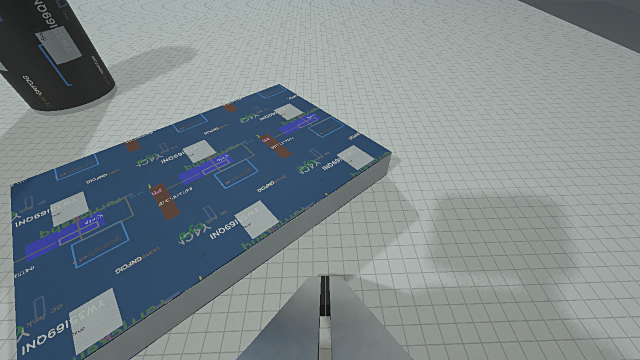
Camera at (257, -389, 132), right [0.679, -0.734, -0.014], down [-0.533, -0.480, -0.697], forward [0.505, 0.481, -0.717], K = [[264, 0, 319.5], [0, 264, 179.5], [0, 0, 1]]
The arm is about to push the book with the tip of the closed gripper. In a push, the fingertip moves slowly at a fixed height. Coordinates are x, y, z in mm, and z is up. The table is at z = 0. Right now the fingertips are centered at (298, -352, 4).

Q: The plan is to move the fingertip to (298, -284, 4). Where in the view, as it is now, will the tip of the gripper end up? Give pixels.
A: (243, 207)

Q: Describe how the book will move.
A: It slides along with almost no turn.
